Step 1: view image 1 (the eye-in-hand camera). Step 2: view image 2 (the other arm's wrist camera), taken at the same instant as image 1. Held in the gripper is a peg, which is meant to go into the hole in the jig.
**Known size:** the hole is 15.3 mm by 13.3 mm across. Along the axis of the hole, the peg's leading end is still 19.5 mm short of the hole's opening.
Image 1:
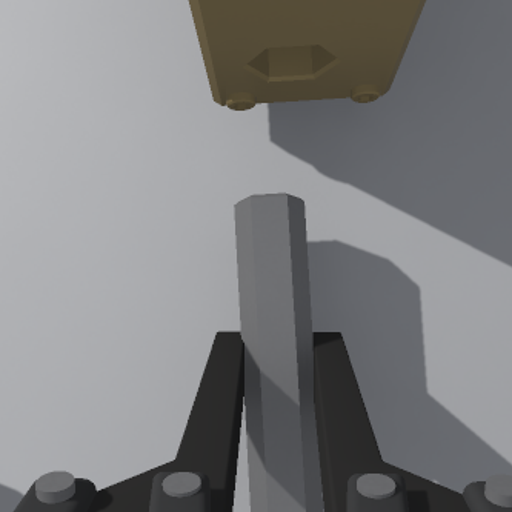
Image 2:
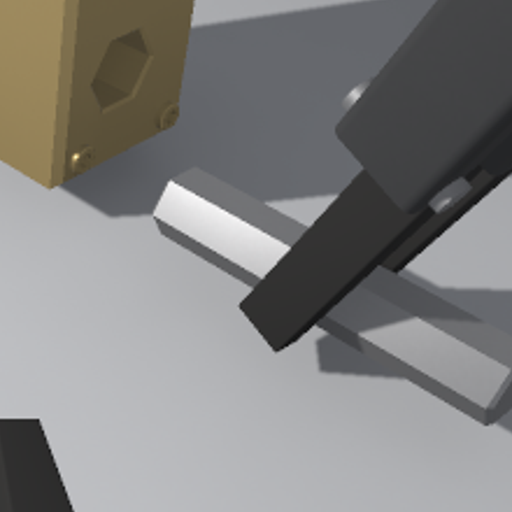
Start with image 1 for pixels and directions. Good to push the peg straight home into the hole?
No. Move the peg 5.5 mm right and 15.1 mm towards the camera. Then guide it straight in.
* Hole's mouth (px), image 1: (291, 64)
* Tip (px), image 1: (269, 199)
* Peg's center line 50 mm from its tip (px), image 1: (284, 470)
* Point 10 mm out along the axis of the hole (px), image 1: (295, 122)
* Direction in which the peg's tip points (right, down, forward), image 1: [-0.06, -1.00, 0.07]
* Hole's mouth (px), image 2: (122, 70)
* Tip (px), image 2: (174, 198)
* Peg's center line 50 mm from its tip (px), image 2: (425, 340)
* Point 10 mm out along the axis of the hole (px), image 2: (165, 92)
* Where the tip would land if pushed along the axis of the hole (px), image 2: (94, 153)
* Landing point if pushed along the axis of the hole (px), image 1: (263, 97)
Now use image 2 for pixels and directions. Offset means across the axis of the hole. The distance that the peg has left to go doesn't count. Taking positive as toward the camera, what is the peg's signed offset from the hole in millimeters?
-5.1 mm
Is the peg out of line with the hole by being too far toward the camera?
No
